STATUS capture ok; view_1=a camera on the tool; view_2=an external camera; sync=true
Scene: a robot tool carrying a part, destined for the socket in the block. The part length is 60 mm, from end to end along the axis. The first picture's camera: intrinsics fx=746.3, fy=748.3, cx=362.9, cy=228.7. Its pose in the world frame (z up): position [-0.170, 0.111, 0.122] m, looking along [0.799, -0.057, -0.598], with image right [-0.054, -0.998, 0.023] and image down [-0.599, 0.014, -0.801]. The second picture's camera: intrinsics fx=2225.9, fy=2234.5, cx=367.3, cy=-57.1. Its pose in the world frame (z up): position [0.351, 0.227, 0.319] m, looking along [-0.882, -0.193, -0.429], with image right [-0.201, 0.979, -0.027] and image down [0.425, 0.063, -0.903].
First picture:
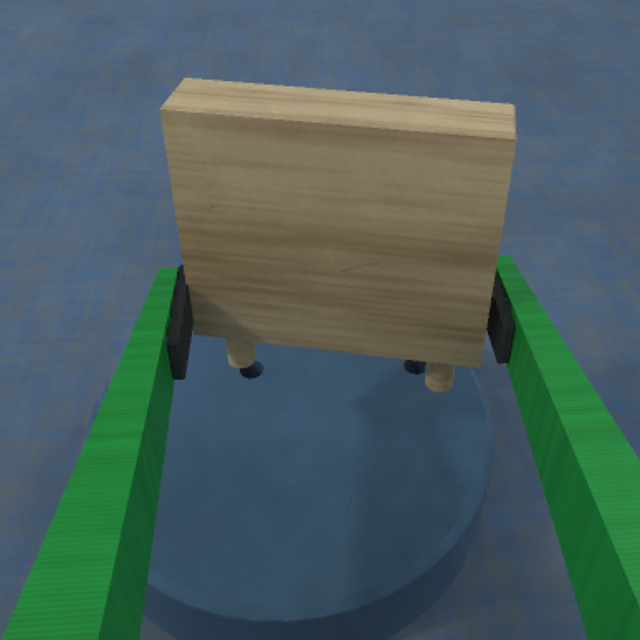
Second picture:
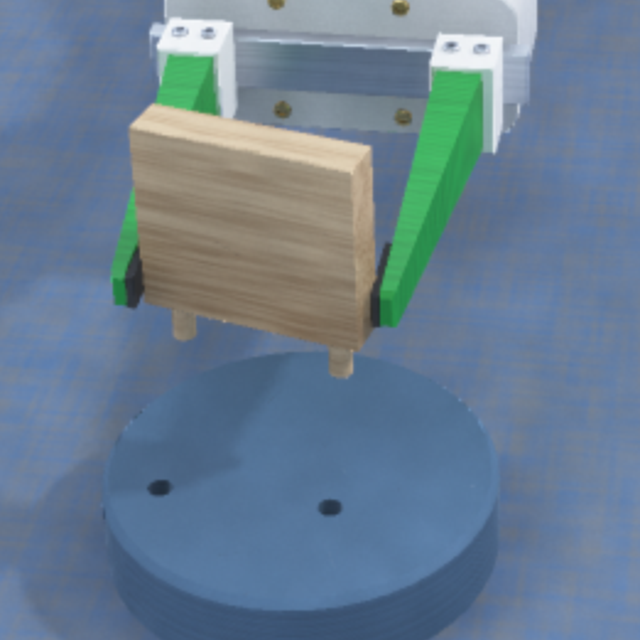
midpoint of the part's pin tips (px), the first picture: (339, 371)
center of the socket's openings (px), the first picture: (334, 367)
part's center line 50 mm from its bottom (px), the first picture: (339, 158)
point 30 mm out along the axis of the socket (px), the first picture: (334, 274)
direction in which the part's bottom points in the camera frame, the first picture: [-0.02, 0.81, 0.58]
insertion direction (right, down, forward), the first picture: [-0.02, 0.80, 0.60]
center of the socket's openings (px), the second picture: (244, 497)
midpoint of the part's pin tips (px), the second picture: (262, 353)
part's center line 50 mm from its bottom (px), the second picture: (250, 172)
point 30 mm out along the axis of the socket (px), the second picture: (237, 391)
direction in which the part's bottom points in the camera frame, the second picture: [0.03, 0.89, 0.45]
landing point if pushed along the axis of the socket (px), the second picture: (266, 435)
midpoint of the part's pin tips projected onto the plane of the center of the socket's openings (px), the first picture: (338, 445)
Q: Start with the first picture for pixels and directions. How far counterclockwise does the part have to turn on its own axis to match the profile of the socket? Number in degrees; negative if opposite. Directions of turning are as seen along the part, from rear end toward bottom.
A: +11
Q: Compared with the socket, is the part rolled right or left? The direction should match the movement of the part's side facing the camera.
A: left
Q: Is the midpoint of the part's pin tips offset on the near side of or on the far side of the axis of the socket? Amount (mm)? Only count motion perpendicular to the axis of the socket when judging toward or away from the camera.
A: near side, 23.1 mm
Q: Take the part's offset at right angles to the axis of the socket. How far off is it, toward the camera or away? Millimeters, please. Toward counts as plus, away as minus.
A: +23.1 mm
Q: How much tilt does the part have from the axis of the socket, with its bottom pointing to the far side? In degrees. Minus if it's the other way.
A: -1
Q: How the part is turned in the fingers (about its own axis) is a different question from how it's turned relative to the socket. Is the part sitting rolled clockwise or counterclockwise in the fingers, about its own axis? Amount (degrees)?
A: clockwise, 13°
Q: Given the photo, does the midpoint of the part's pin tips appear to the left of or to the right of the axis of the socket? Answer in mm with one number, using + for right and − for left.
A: +1.1
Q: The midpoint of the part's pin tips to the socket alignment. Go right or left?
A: left
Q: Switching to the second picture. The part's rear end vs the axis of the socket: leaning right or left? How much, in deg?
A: 0°
